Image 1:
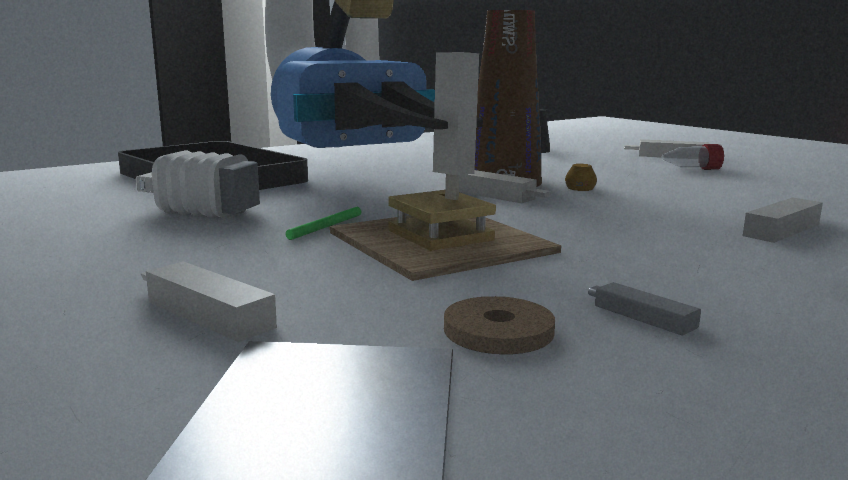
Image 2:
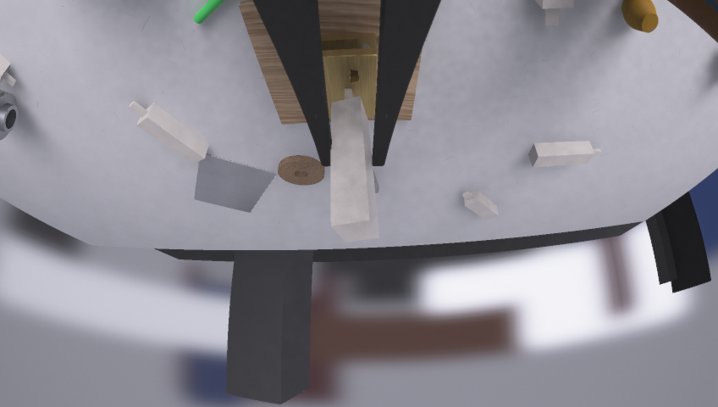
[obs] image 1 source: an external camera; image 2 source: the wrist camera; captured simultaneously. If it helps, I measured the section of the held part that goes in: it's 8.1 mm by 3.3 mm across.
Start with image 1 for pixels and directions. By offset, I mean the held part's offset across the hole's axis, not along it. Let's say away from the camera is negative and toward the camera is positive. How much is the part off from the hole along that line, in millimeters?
+11.2 mm
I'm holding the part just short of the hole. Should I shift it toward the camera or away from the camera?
I should shift it away from the camera.
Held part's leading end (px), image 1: [452, 199]
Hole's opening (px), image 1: [445, 195]
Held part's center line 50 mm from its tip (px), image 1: [455, 104]
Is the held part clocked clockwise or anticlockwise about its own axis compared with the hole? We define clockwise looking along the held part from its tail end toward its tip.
Anticlockwise
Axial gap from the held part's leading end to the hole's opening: 0.4 mm
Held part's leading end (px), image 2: [349, 93]
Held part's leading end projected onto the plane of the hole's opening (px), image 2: [349, 92]
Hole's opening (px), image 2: [354, 76]
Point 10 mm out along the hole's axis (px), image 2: [354, 89]
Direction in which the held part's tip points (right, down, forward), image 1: [-0.02, 0.98, 0.21]
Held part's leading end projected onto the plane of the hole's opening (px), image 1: [452, 199]
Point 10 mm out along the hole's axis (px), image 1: [446, 177]
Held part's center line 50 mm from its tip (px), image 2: [353, 172]
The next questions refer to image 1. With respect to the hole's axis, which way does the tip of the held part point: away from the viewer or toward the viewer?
Toward
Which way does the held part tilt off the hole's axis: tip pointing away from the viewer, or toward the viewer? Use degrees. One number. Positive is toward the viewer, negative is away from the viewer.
4
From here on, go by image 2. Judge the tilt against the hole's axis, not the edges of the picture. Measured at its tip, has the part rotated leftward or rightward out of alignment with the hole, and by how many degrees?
Leftward, 3°
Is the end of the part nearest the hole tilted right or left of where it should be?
left
